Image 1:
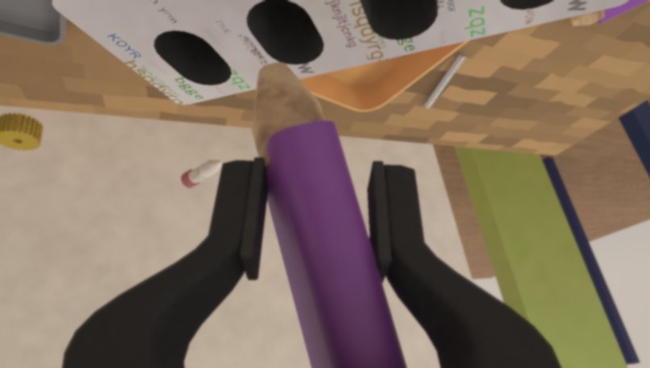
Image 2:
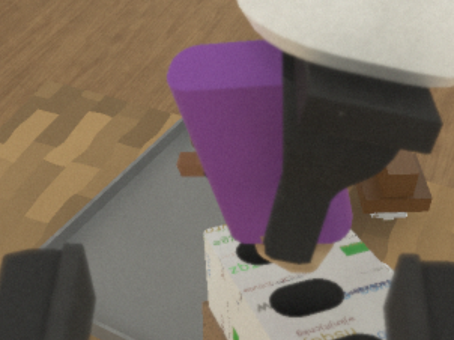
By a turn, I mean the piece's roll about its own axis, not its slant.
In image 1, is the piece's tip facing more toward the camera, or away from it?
Away
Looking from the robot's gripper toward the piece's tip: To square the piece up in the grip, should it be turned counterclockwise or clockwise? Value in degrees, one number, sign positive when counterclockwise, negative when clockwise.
14
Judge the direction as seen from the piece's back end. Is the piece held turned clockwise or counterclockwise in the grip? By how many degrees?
Clockwise, 14 degrees
